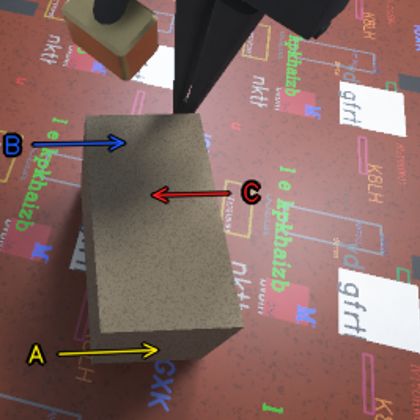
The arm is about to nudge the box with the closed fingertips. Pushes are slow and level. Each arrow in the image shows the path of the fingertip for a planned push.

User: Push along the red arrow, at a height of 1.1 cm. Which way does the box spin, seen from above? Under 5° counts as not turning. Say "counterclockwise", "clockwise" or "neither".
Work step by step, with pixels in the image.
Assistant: The push goes from [228, 193] to [153, 195].
In the image, it goes mostly left.
The center of mass is at [144, 240]. Projected to the push's height, it's at [137, 259].
The push's line passes above the center of mass.
Pushing left, above the center of mass, turns it counterclockwise.
Answer: counterclockwise
